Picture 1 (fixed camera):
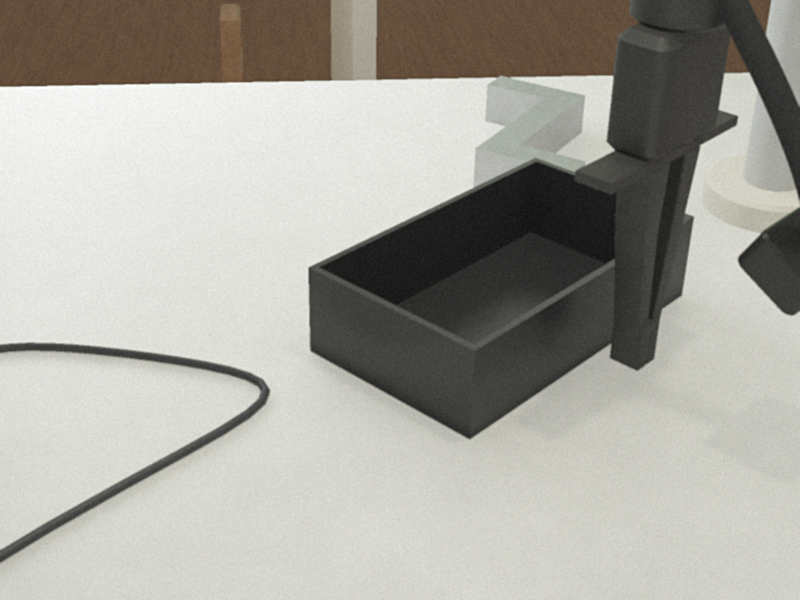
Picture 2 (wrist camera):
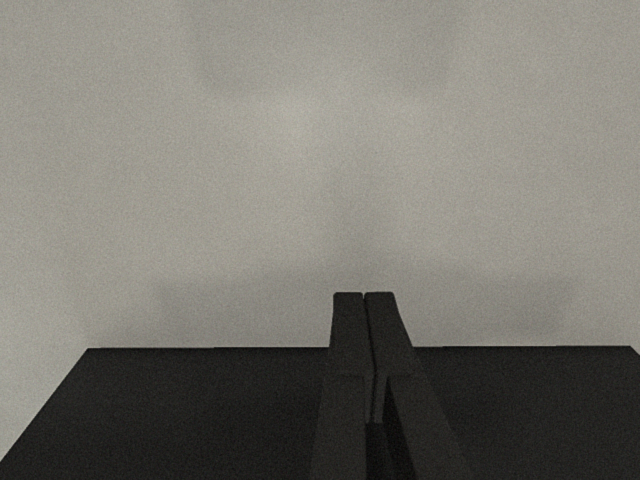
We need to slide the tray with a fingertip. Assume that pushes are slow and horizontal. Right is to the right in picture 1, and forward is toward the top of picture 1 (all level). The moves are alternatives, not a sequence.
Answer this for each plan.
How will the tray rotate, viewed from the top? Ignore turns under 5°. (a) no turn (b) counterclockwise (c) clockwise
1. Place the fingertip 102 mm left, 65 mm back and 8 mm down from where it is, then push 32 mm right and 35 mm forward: b
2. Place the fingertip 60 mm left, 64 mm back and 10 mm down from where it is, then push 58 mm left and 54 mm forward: c
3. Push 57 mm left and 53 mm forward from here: a
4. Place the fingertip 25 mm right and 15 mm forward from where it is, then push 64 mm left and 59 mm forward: b
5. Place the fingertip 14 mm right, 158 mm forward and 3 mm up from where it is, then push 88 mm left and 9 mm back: b
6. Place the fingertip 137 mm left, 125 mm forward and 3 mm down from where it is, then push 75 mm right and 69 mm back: a
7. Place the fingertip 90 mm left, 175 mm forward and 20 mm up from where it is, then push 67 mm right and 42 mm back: c
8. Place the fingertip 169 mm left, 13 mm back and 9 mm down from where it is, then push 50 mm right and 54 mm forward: c
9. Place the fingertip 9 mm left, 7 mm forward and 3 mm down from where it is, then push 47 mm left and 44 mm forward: a
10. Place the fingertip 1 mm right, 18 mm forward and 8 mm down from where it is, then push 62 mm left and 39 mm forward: a
